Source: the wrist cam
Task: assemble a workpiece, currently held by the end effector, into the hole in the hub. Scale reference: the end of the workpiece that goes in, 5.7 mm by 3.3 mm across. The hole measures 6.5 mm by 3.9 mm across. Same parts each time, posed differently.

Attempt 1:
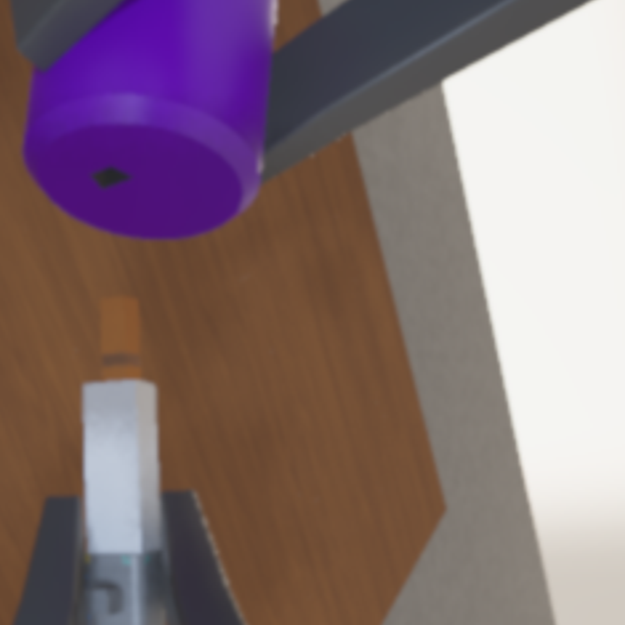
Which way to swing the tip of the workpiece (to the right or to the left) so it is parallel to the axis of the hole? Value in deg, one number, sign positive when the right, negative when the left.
+8.2
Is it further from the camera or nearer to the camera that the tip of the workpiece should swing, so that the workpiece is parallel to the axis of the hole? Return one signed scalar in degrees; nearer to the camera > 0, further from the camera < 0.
-10.4
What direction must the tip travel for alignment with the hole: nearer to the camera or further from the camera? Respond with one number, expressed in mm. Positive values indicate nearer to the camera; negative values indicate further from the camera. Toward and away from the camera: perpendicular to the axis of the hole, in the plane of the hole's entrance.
+3
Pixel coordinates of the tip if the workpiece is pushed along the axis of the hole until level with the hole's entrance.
(128,192)

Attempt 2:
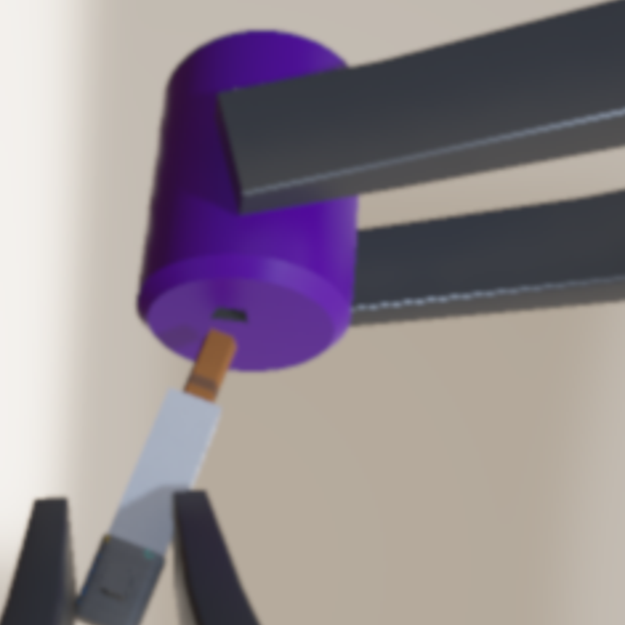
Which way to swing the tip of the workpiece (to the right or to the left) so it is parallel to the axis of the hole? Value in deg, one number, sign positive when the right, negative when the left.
-14.8
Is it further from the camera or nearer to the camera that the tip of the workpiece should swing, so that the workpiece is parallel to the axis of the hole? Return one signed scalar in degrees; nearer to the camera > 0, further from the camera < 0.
-0.7
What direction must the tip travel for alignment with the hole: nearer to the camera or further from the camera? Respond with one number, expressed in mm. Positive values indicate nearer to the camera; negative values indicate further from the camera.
+1
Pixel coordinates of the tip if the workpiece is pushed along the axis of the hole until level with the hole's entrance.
(224,318)

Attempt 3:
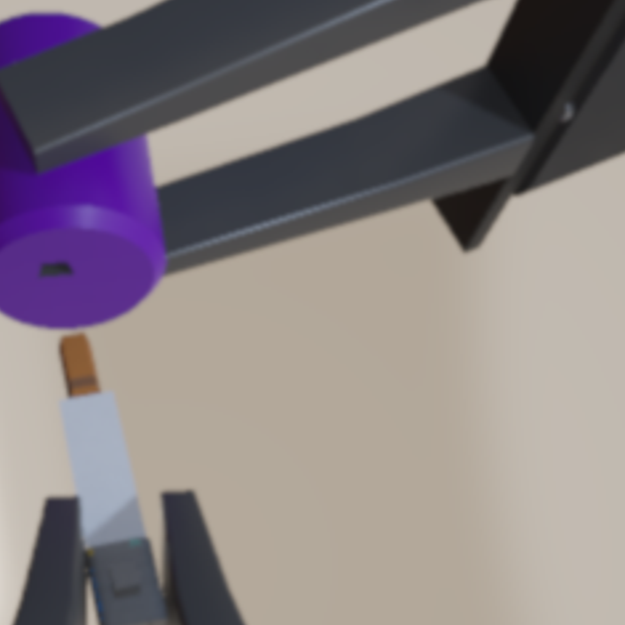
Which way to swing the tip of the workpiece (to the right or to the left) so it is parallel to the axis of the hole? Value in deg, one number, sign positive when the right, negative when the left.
+4.7
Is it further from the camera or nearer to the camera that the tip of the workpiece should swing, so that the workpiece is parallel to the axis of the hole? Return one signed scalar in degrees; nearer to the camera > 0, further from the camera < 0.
+2.6
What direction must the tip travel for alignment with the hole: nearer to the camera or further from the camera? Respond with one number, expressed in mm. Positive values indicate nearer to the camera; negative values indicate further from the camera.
-4
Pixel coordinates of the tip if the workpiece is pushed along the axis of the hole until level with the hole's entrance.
(63,253)

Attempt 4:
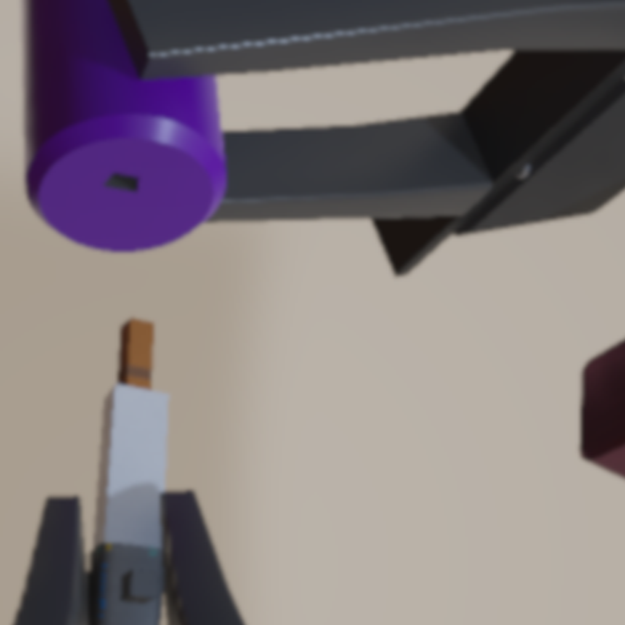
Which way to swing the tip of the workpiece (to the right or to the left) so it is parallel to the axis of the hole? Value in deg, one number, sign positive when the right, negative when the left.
-6.2
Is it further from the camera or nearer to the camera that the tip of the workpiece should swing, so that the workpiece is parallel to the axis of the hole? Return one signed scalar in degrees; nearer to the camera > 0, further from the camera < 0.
-1.1
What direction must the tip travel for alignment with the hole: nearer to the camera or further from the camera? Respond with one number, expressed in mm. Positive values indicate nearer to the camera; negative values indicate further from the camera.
-2
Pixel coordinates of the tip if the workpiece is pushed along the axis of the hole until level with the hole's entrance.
(130,175)

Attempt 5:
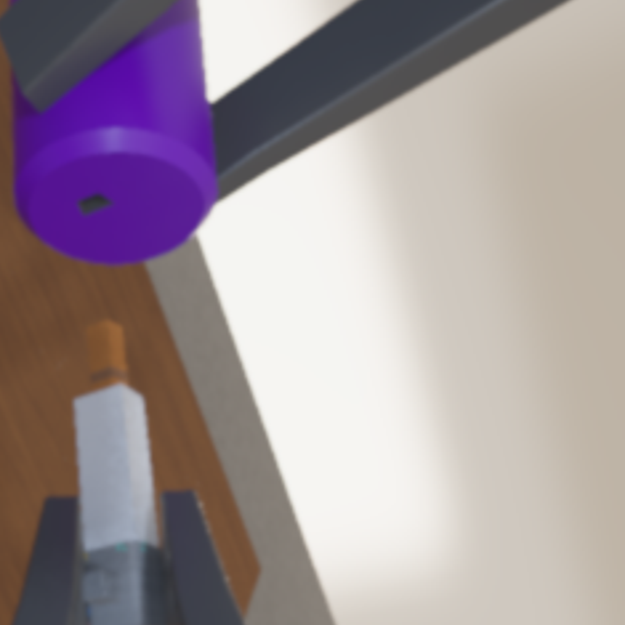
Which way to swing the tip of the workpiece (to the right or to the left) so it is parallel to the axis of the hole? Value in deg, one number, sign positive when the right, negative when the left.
+2.1
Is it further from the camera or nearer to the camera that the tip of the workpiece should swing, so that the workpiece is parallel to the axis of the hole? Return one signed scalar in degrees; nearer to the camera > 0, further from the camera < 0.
+0.3
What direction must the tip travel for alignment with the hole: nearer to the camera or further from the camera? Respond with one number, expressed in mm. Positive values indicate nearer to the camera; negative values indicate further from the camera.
-2
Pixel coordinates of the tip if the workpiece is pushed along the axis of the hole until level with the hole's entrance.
(95,194)

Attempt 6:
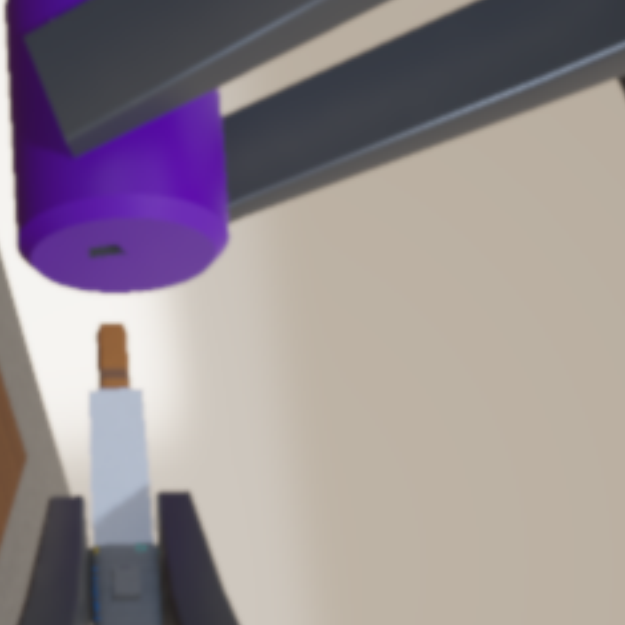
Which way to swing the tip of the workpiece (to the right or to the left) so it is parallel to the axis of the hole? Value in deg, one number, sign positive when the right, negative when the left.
-0.4
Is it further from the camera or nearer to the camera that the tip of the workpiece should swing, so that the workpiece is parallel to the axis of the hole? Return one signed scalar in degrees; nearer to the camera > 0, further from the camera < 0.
+10.3
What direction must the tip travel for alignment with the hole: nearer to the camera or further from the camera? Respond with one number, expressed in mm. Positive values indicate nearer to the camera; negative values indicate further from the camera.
+1
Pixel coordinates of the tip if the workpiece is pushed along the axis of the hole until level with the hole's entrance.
(107,253)

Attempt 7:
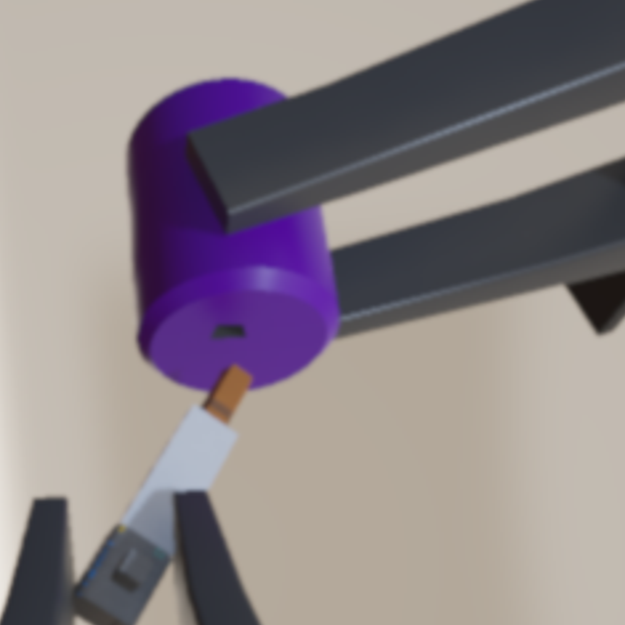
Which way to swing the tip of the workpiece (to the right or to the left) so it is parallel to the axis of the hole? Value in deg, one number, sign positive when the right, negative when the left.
-28.7
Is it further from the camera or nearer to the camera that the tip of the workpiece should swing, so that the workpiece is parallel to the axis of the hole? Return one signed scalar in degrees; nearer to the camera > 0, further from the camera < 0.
+12.5
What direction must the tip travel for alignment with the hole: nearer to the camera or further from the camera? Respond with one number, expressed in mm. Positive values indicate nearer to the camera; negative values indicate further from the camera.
+4
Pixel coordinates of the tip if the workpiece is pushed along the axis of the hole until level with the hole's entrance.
(236,342)

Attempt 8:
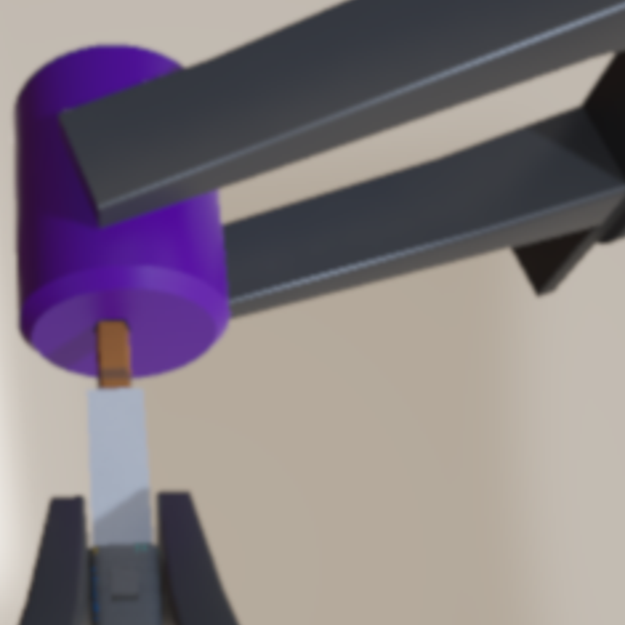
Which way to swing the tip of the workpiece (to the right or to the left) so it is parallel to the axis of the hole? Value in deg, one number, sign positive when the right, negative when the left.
0.0
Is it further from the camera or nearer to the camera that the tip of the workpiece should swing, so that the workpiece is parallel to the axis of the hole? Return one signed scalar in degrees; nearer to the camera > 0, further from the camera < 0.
0.0
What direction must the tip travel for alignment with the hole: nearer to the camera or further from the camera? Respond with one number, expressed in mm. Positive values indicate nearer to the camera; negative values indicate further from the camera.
0
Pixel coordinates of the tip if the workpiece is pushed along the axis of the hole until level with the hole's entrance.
(111,325)
